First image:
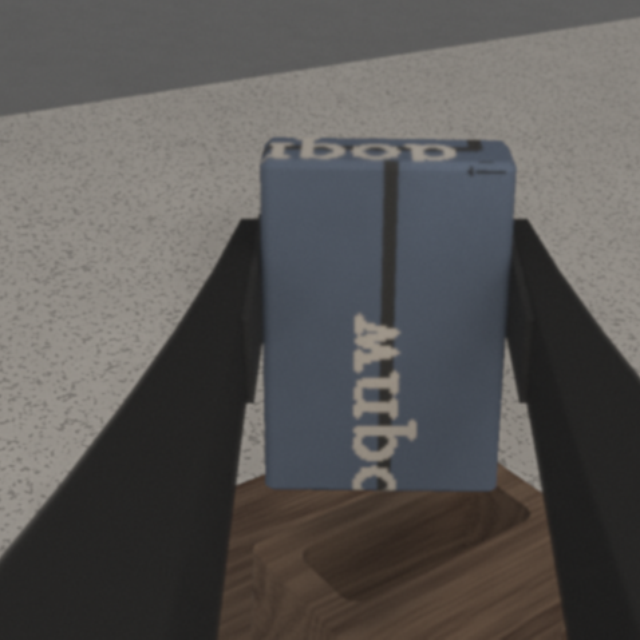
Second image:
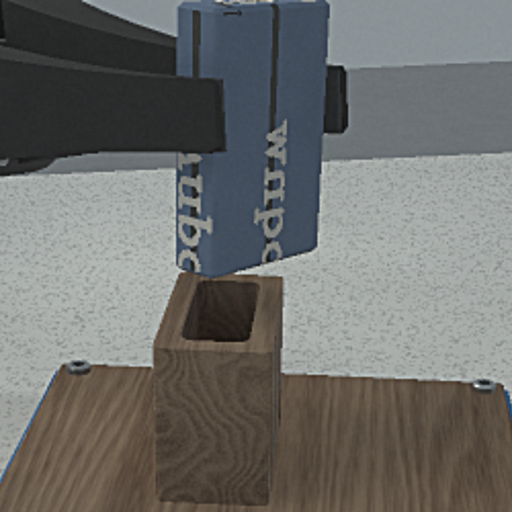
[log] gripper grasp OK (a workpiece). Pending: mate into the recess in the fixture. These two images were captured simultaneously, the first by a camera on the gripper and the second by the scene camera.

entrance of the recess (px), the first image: x=420, y=533
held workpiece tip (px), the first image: x=380, y=472
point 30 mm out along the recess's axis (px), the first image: x=435, y=358
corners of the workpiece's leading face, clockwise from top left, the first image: x=275, y=453, x=483, y=455, x=489, y=491, x=271, y=489
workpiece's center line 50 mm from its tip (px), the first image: x=387, y=159
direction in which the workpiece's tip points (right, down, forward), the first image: [-0.02, 0.94, 0.34]
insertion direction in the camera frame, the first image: [-0.05, 0.94, 0.32]
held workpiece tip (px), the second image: x=248, y=259
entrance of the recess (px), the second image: x=222, y=309
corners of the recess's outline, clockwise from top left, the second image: x=199, y=279, x=261, y=282, x=249, y=343, x=179, y=339
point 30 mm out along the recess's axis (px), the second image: x=223, y=167
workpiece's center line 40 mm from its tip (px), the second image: x=254, y=62
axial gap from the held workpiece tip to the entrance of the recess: 10 mm
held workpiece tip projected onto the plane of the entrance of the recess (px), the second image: x=248, y=303
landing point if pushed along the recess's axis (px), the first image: x=376, y=526

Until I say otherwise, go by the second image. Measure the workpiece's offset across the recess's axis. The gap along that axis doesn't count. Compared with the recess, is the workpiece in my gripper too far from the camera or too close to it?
It's too far from the camera.

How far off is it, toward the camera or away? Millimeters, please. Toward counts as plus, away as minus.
-4 mm

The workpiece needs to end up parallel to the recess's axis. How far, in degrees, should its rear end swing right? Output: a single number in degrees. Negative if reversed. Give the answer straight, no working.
-1.0

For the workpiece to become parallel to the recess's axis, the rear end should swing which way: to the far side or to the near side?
near side

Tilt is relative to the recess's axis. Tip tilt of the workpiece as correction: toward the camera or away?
As correction, the tip should be tilted 2.1° away from the camera.

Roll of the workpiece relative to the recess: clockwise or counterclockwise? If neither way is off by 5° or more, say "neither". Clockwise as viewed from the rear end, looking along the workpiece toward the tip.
clockwise

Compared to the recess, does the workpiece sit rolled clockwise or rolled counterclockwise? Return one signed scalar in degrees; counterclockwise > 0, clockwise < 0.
-37.7
